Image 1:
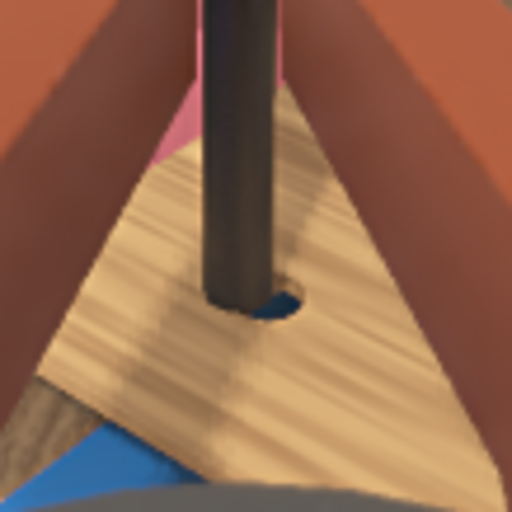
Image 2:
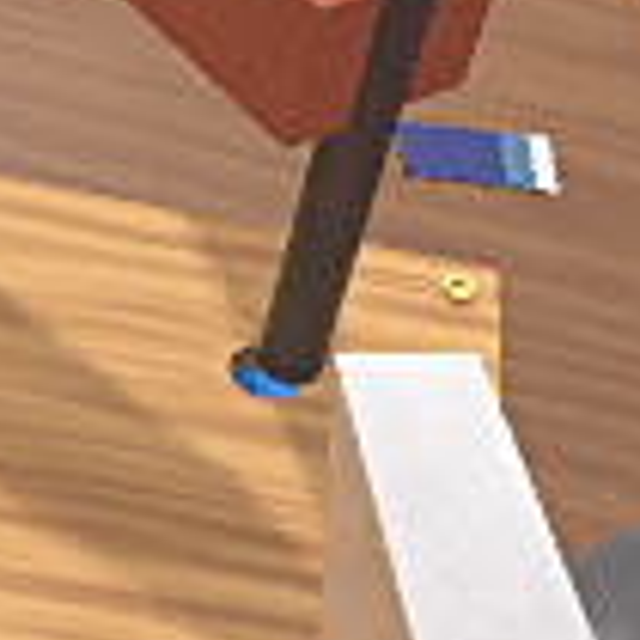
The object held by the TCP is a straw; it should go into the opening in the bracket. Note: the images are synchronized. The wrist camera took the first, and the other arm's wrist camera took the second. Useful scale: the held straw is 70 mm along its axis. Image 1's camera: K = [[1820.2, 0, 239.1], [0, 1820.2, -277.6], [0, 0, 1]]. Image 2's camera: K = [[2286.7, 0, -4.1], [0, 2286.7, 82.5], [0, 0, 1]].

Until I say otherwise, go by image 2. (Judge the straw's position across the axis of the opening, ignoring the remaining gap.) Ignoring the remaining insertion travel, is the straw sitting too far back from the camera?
Yes.

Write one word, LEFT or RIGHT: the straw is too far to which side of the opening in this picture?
RIGHT

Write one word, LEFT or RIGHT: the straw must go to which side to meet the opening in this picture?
LEFT
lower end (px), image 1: [238, 290]
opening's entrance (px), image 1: [267, 296]
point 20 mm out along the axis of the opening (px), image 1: [268, 153]
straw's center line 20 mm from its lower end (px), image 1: [238, 147]
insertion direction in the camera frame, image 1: [0.00, 0.94, 0.33]
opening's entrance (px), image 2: [265, 372]
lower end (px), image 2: [289, 360]
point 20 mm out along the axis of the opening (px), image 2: [296, 262]
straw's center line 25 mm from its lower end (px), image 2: [329, 221]
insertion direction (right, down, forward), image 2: [-0.11, 0.74, 0.66]
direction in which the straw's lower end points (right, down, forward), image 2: [-0.11, 0.74, 0.66]
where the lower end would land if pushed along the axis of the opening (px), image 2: [288, 364]
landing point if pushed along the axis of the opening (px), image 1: [238, 295]

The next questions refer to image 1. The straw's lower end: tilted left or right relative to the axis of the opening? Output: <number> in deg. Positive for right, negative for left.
0
